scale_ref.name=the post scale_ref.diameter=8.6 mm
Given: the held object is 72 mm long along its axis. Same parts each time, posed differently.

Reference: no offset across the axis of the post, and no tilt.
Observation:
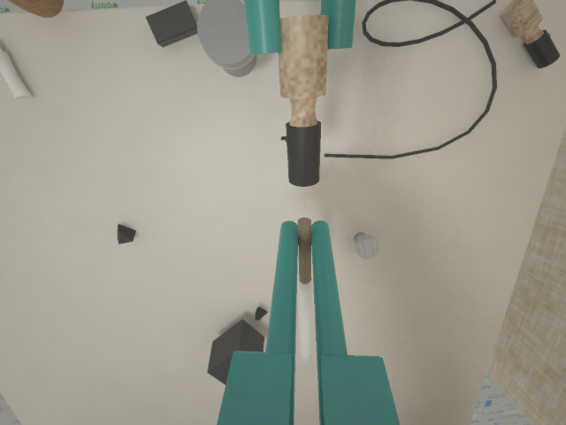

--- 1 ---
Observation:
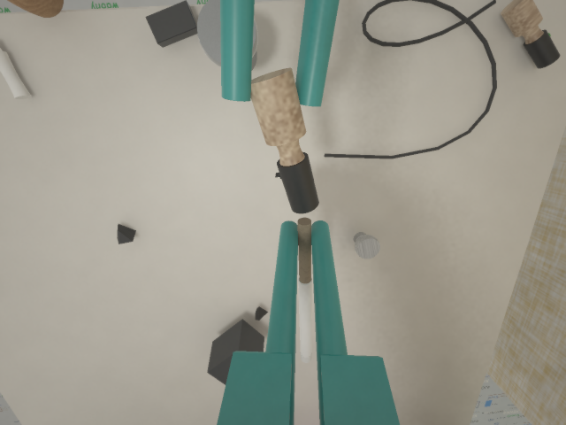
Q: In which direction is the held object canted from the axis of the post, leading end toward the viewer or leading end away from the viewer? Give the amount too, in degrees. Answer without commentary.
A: away, 4 degrees
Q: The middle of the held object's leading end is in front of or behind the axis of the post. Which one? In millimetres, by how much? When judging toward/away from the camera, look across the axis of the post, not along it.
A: behind, 1.9 mm
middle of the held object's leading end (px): x=305, y=205

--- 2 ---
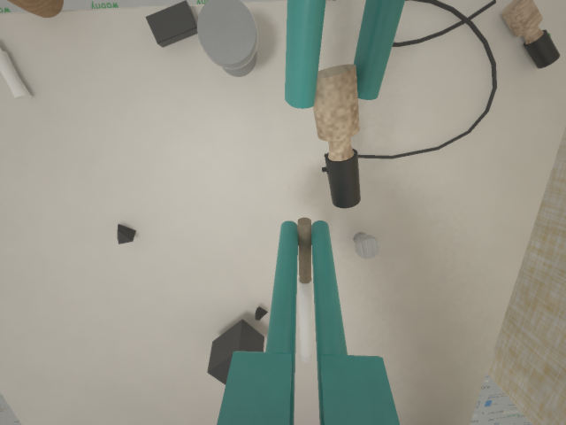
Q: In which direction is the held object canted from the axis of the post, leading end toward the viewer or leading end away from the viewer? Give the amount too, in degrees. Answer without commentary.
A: away, 6 degrees
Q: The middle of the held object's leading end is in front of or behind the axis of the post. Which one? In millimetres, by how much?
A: behind, 10.4 mm
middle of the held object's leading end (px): x=346, y=200

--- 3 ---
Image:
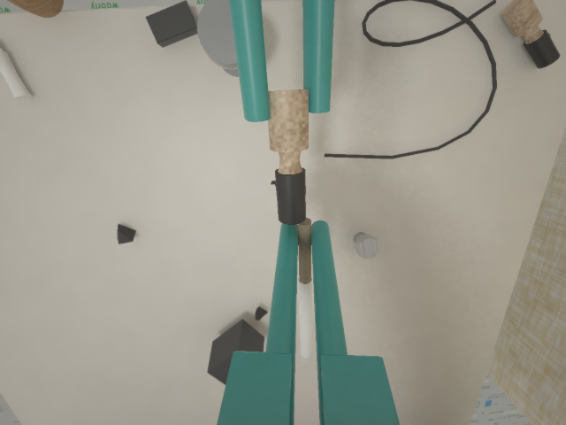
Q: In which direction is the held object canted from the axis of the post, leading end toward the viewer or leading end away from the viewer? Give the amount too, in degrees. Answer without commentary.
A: toward, 6 degrees
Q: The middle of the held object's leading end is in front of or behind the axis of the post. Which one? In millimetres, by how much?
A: behind, 1.4 mm
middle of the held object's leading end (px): x=292, y=218

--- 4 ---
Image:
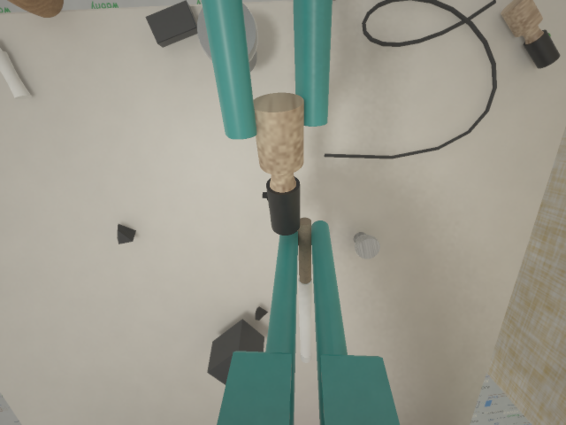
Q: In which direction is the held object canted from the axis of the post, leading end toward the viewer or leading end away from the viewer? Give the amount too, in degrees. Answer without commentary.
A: away, 11 degrees
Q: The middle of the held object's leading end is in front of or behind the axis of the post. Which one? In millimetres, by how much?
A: in front, 5.9 mm
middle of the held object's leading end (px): x=285, y=225

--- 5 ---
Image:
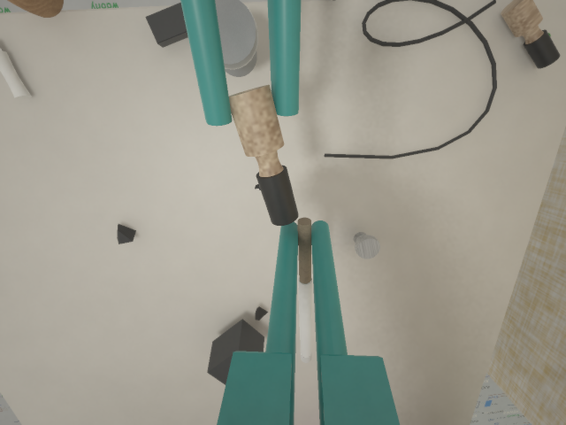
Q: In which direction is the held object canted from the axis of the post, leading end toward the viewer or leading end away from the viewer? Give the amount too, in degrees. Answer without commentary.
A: toward, 2 degrees
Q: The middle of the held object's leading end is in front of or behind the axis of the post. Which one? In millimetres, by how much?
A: in front, 1.8 mm
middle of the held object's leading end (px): x=284, y=217

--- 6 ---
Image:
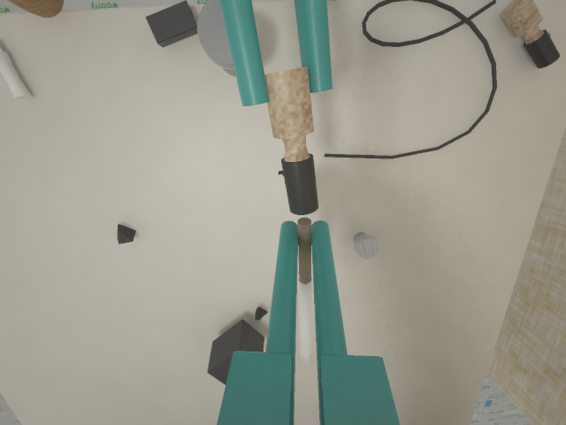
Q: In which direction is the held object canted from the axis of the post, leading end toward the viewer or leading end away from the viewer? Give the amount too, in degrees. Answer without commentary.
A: toward, 5 degrees
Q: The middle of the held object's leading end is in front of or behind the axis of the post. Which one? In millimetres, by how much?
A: in front, 1.3 mm
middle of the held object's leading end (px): x=304, y=208

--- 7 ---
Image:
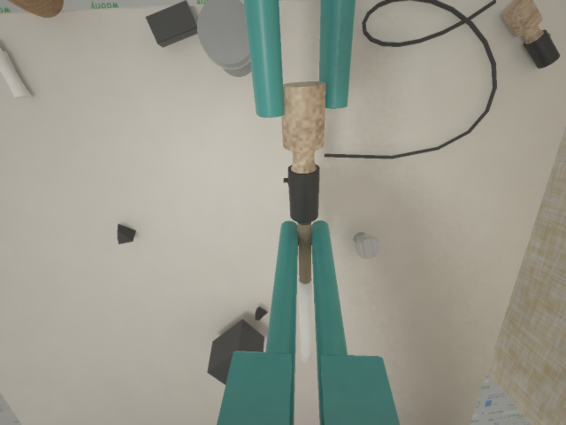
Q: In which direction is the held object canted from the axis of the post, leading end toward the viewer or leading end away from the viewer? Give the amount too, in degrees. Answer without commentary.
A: 0 degrees
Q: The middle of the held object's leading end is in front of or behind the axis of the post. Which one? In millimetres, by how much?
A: behind, 0.1 mm
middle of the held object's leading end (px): x=304, y=215
